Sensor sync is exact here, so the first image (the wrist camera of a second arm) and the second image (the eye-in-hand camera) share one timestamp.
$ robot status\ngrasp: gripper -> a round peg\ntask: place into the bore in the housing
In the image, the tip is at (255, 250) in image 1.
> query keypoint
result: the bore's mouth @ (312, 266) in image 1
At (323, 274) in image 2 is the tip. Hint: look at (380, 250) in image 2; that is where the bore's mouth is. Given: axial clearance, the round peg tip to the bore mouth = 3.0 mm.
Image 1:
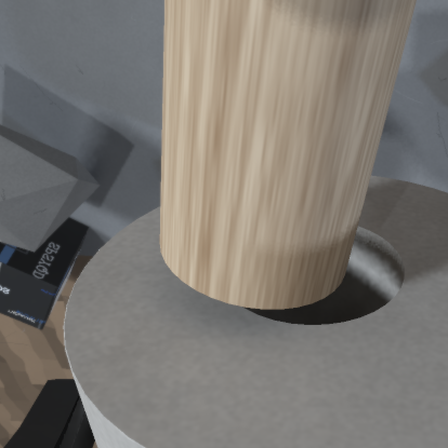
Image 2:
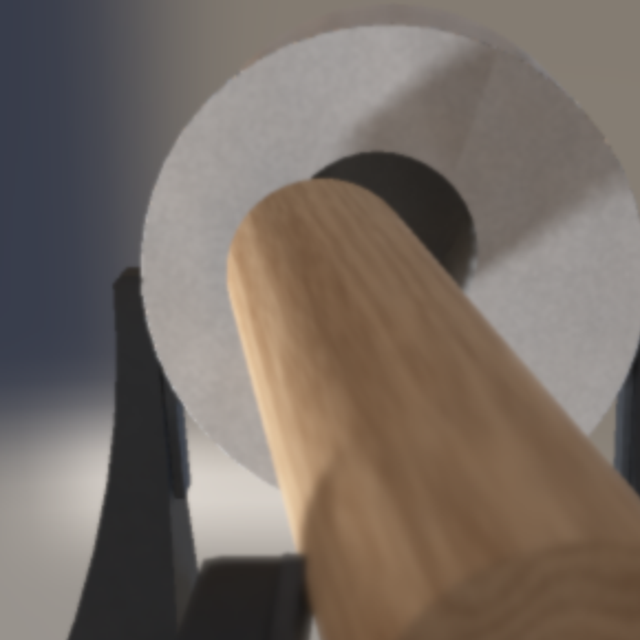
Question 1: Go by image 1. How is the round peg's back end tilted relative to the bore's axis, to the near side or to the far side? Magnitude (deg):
near side, 1 degree
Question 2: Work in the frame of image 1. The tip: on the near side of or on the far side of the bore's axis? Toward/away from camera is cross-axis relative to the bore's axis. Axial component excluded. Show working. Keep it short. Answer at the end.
Image 1: tip at (255, 250), bore at (312, 266)
Image 2: tip at (323, 274), bore at (380, 250)
Let g be the gap along the axis, d the offset away from image 1's camera, and s the offset to the right in image 1
s ≈ -6.0 mm
In image 1 it looks 1.6 mm out along the axis: 0.83 g + 0.56 d + 0.03 s = 1.6
In image 2 it looks 2.8 mm out along the axis: 0.22 g - 0.96 d - 0.15 s = 2.8
Solving: g = 3.0 mm, d = -1.3 mm
So: near side
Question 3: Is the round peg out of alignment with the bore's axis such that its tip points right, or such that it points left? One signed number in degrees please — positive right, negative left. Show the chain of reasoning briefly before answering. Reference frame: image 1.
Tip at (255, 250)
20 mm back along its center line: (283, 52)
If it were straight, that would be at (241, 46)
The difference has a component of 41.4 px right
At about 11.93 px/mm, that's 41.4 / 11.93 = 3.5 mm
Its back end leans asin(3.5 / 20) = 10° that way, so its tip points left
So: -10
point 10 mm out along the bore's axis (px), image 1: (312, 182)
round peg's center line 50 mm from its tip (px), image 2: (413, 446)
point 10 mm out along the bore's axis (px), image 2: (379, 273)
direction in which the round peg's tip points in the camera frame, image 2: [-0.28, -0.41, 0.87]
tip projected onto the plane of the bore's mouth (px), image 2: (325, 267)
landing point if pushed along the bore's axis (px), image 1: (257, 274)
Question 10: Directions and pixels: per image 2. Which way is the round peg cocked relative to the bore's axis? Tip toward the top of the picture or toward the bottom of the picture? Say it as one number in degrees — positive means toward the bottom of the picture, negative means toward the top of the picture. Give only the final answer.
-1
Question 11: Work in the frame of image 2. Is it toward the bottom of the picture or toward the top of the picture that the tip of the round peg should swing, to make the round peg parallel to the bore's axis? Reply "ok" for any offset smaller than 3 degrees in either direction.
ok
